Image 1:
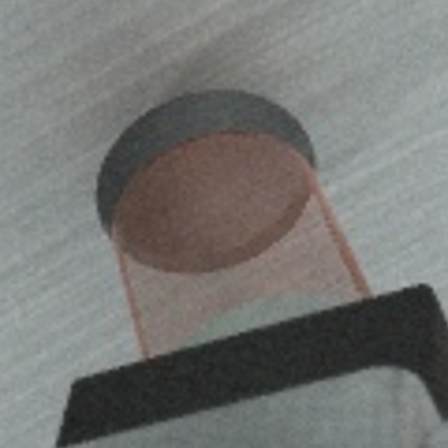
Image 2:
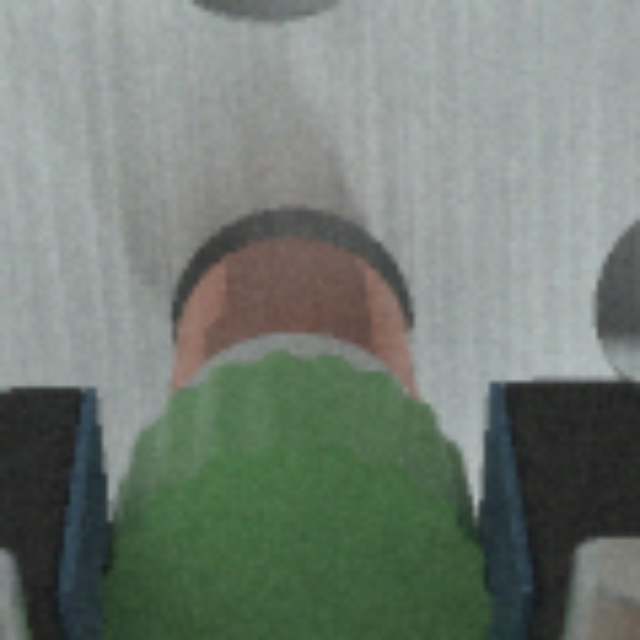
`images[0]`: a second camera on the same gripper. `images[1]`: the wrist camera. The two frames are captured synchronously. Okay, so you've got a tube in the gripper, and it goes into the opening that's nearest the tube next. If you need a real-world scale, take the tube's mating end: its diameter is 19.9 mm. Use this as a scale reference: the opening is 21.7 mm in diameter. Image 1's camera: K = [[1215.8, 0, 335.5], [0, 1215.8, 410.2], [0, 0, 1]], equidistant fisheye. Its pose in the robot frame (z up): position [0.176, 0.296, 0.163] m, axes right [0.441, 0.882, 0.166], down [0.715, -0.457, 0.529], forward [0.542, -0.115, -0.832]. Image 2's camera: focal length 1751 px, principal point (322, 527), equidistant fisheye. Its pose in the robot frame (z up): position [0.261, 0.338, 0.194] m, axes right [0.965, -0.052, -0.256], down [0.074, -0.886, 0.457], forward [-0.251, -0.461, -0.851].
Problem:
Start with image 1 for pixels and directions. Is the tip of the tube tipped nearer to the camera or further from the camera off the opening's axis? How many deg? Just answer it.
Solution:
0 degrees
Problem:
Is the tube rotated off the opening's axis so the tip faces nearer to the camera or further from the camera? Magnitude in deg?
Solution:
0 degrees
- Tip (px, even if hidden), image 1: (216, 214)
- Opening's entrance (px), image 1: (207, 186)
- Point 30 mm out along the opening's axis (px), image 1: (286, 406)
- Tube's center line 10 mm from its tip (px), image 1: (240, 282)
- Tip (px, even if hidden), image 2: (292, 343)
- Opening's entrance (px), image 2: (292, 323)
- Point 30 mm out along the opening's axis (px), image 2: (294, 467)
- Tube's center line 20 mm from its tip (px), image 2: (293, 438)
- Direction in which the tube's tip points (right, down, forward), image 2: [-0.02, -0.46, 0.89]
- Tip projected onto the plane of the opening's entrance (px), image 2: (292, 324)
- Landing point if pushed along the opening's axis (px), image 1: (206, 186)
